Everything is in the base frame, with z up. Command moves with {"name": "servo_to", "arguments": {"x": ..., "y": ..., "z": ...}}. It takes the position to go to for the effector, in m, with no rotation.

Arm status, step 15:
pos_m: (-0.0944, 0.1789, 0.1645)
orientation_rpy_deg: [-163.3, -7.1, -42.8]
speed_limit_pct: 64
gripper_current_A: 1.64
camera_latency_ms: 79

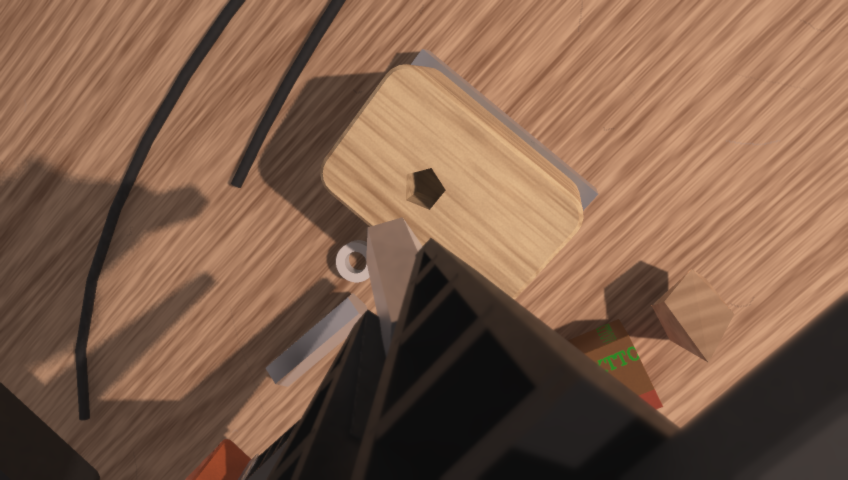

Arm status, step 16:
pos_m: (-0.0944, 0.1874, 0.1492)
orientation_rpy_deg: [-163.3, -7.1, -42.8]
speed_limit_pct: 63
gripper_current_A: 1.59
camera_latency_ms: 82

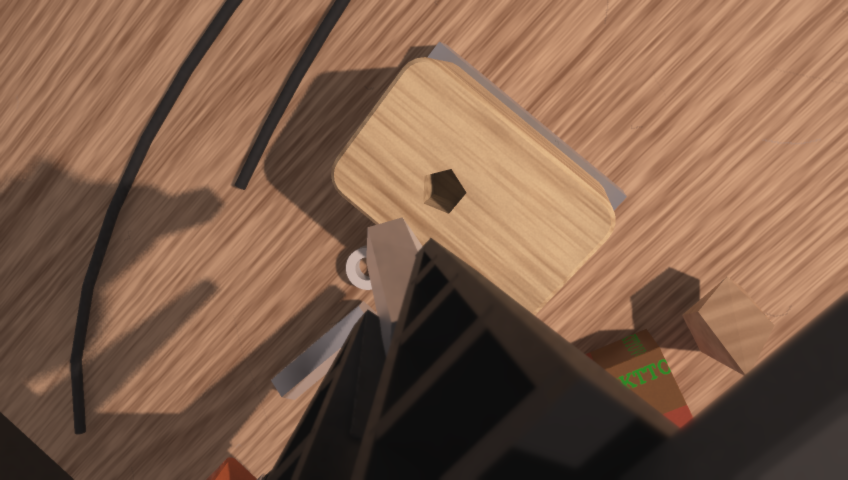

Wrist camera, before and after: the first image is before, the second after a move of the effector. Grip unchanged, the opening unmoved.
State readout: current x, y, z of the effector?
(-0.0944, 0.1874, 0.1492)

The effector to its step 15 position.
{"name": "servo_to", "arguments": {"x": -0.0944, "y": 0.1789, "z": 0.1645}}
